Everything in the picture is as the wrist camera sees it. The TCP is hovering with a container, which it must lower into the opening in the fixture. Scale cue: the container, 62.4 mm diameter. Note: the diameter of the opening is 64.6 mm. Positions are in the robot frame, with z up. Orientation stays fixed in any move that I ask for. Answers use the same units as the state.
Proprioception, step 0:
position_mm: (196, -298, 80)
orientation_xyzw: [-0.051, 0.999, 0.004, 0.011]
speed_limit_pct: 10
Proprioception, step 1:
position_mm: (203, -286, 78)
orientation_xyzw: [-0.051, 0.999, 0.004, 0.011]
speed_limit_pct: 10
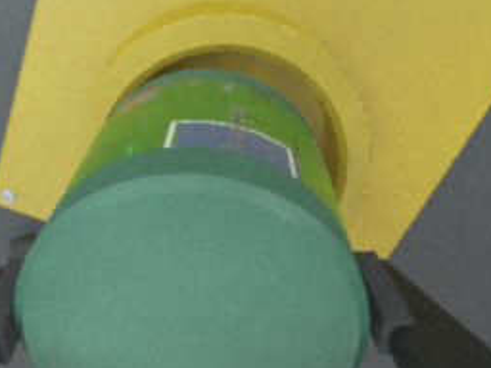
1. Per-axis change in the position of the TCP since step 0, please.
(7, 12, -2)

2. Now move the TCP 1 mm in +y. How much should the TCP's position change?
(0, 1, 0)
